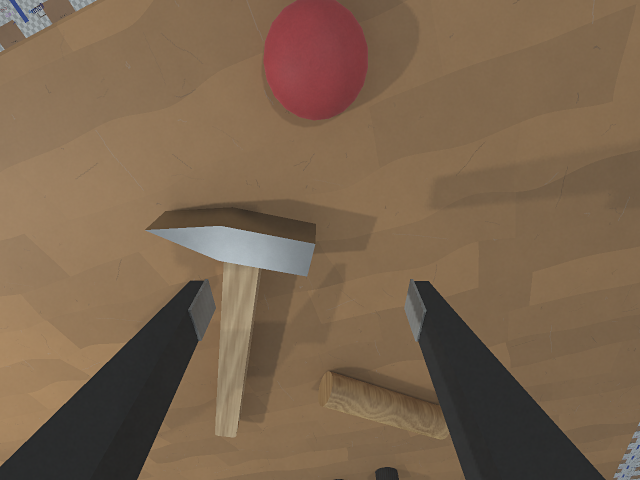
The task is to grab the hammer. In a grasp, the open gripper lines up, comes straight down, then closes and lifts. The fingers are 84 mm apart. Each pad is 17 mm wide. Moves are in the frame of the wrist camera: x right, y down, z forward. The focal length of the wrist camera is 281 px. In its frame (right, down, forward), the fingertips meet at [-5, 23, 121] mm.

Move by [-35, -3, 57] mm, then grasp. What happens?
It slips out as the fingers close.
